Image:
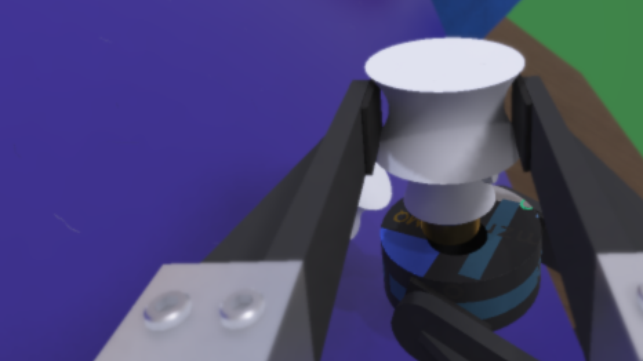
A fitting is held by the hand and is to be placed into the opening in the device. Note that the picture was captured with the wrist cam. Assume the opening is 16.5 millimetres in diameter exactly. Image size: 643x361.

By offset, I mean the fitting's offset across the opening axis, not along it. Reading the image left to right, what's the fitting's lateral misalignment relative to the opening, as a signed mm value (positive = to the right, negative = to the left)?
-1.7 mm

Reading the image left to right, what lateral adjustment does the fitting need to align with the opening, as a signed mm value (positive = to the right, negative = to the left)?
+1.7 mm
